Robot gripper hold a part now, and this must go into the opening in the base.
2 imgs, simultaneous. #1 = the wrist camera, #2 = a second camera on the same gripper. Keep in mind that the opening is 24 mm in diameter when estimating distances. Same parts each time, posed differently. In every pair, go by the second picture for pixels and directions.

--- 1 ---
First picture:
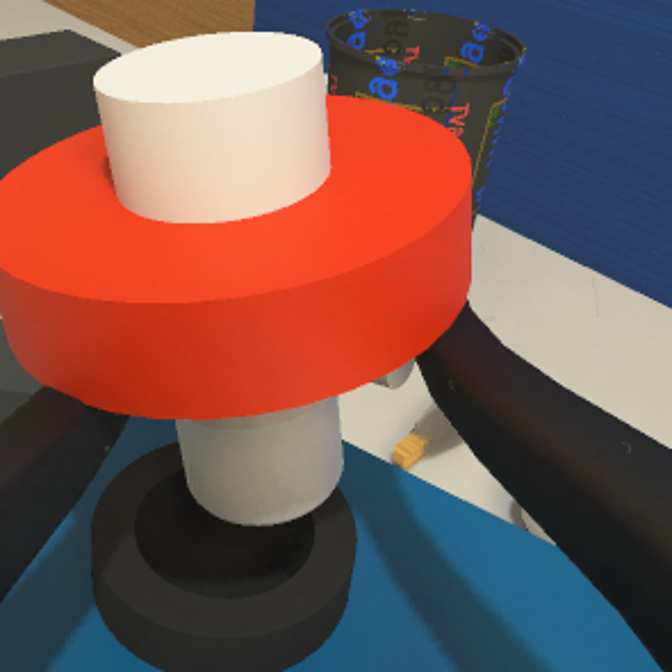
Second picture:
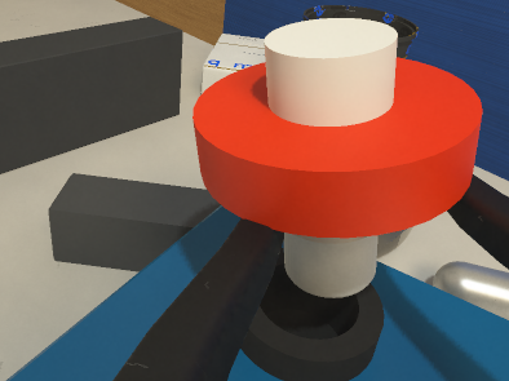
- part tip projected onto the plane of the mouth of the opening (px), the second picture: (324, 285)

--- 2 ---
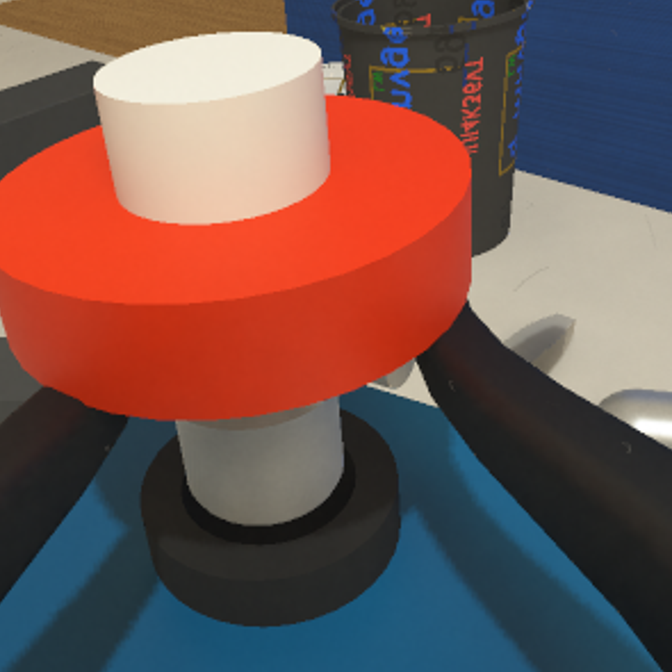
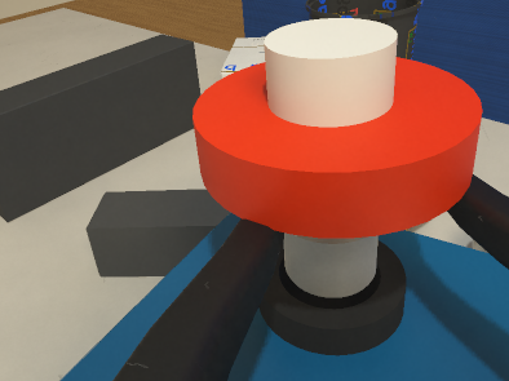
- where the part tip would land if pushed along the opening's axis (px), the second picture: (329, 274)

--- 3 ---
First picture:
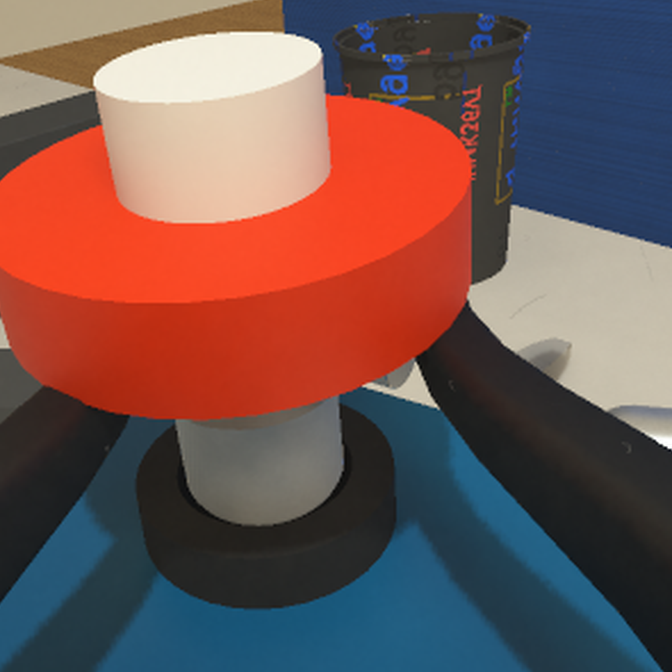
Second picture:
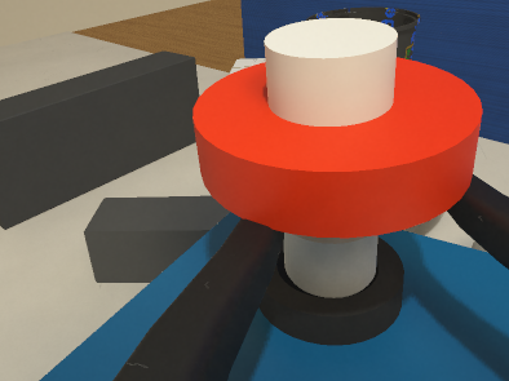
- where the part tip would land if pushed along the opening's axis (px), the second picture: (329, 269)

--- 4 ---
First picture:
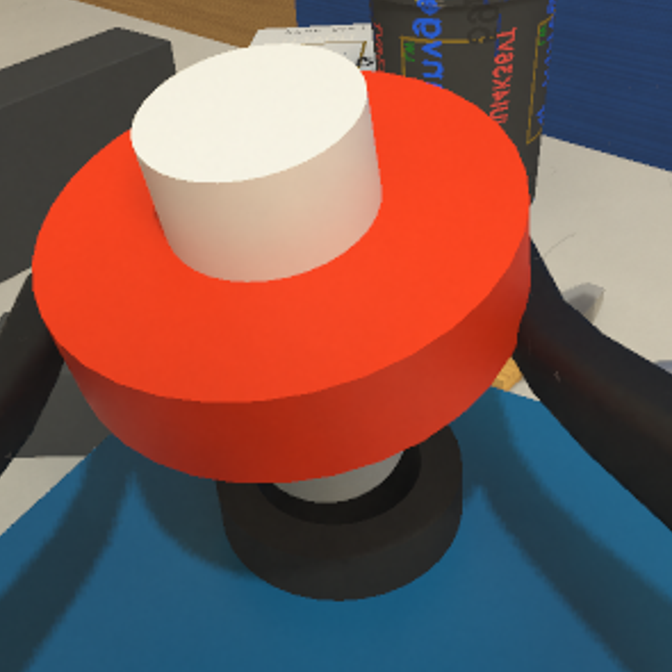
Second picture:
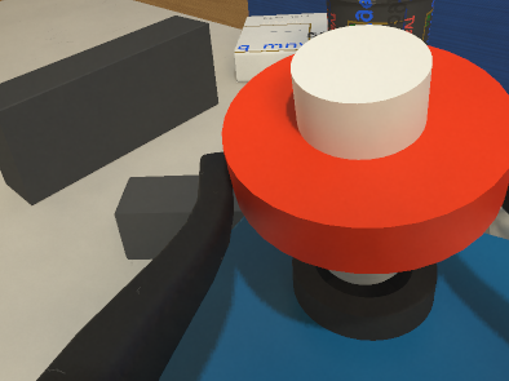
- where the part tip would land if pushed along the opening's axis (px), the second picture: (361, 262)
